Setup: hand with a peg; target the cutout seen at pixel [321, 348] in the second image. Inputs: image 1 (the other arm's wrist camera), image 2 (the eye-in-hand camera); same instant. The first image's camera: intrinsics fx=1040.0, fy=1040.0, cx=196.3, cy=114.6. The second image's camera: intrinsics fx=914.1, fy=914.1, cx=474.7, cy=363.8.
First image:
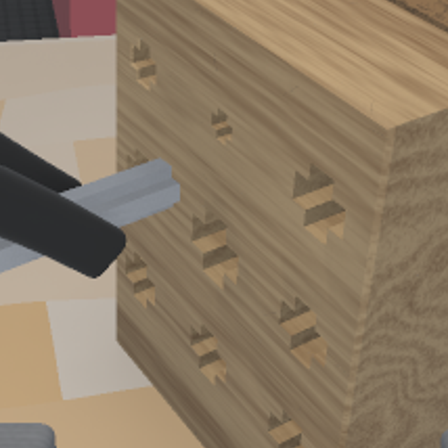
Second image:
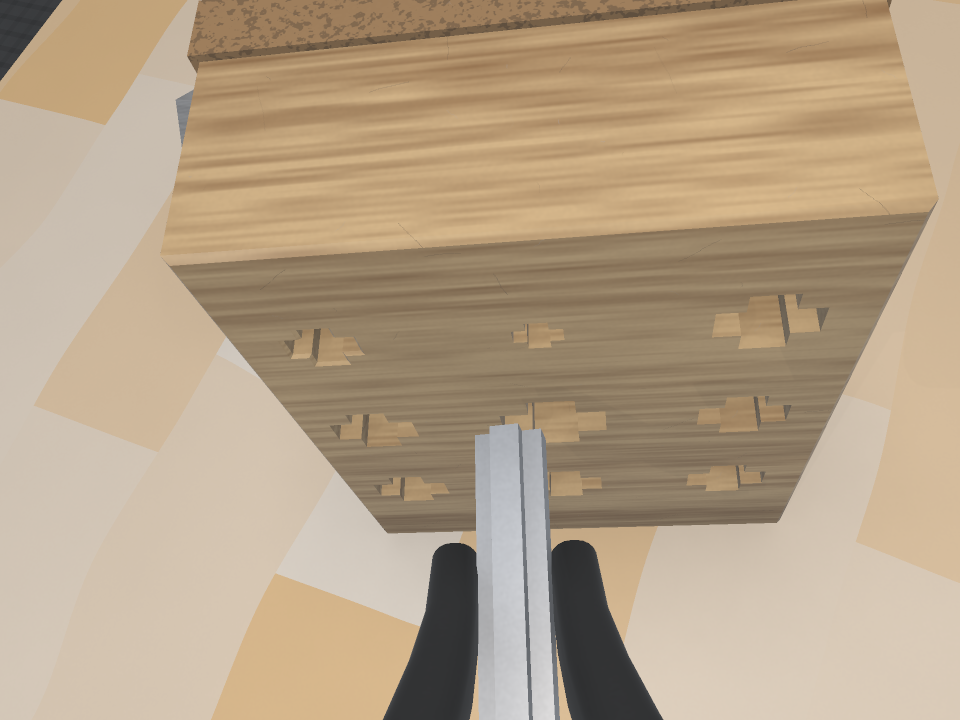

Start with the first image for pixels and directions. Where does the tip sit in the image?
[166, 182]
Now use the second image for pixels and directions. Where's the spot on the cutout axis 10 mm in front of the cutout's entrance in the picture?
[316, 405]
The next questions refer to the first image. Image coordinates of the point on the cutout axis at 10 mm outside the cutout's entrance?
[107, 73]
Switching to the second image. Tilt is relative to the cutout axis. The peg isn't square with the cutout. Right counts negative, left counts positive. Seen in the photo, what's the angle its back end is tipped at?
-2°
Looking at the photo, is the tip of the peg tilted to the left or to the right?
To the left.
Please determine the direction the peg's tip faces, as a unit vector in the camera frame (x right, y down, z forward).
[-0.01, -0.90, 0.44]
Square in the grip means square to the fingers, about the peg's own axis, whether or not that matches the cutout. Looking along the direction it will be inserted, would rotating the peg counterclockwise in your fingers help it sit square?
No
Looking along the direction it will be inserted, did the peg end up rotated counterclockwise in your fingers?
Yes
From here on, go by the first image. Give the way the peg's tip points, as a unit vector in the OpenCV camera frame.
[0.82, -0.28, 0.50]
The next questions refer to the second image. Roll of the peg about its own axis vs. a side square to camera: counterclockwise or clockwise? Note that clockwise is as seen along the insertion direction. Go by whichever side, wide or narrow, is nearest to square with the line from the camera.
Counterclockwise
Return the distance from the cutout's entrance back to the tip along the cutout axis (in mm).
10.5 mm
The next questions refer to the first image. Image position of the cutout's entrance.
[143, 63]
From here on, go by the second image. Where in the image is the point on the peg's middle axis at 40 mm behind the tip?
[518, 692]
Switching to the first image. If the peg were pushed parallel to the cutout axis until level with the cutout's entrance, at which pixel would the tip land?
[204, 169]
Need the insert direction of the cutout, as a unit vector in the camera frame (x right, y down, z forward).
[0.84, -0.25, 0.49]
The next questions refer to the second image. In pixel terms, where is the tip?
[510, 437]
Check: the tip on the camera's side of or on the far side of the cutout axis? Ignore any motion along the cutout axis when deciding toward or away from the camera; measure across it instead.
Far side
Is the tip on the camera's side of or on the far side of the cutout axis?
Far side
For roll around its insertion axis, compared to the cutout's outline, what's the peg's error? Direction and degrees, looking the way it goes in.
Counterclockwise 5°
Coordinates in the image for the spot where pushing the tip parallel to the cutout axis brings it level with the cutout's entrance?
[510, 380]
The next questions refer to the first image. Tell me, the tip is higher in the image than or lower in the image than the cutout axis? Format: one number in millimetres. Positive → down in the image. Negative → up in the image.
29.0
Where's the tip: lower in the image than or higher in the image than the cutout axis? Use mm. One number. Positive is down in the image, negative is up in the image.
29.0
